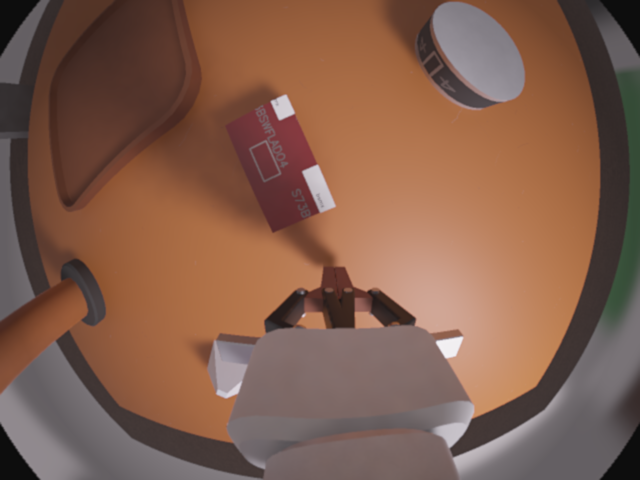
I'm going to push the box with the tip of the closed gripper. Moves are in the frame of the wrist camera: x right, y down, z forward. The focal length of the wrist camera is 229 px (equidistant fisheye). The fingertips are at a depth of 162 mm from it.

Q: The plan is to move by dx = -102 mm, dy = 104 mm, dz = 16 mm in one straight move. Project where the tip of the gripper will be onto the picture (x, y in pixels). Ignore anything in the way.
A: [223, 374]

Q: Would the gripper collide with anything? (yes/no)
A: yes
